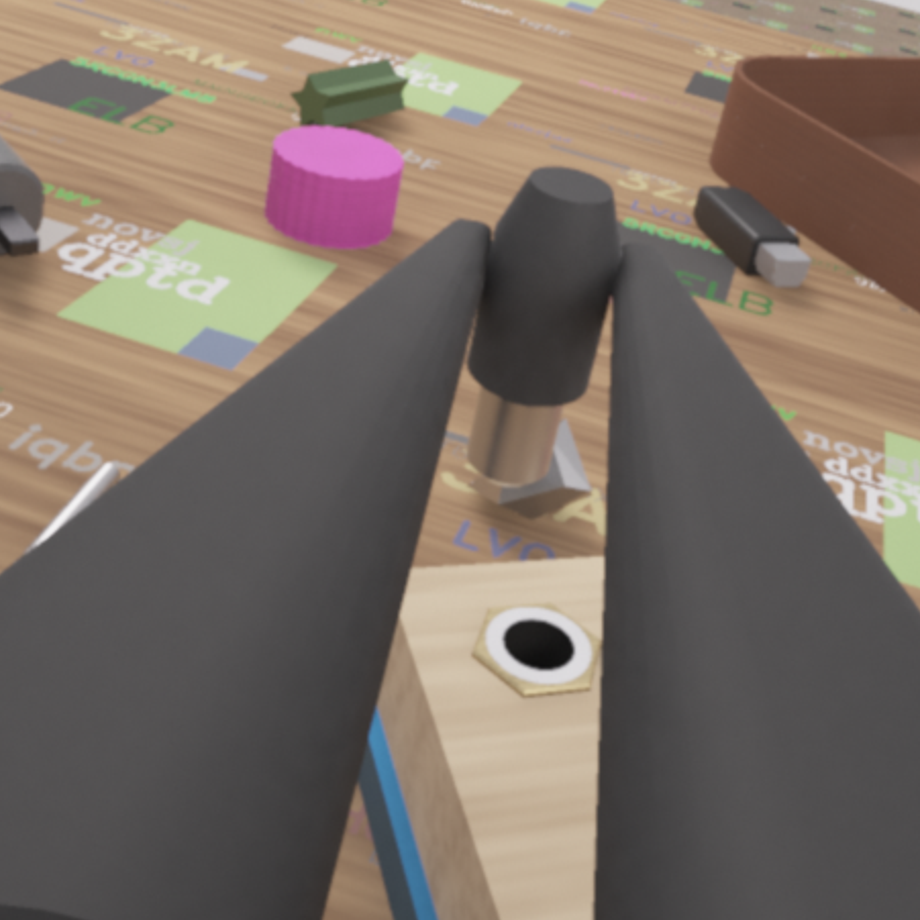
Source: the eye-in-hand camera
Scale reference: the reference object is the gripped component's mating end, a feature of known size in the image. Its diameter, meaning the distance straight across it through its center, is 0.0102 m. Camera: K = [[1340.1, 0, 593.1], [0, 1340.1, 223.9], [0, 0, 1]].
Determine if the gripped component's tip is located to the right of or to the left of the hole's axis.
left

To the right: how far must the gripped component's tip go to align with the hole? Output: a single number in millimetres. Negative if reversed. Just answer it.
9.9

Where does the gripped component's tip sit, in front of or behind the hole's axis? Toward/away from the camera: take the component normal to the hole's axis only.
in front

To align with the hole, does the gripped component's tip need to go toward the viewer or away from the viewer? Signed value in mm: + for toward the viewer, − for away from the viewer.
-17.8

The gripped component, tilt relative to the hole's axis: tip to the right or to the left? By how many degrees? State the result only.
0°

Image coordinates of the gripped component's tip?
x=505, y=468

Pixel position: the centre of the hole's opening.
x=538, y=644

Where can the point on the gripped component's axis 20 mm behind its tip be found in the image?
x=538, y=328

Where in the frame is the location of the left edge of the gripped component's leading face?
x=476, y=461

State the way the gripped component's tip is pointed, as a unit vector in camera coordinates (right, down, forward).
[-0.22, 0.89, 0.40]

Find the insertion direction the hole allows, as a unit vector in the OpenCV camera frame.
[-0.22, 0.89, 0.39]

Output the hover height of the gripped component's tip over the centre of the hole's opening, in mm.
40.0

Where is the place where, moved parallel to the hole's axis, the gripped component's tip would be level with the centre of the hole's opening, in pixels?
x=447, y=715
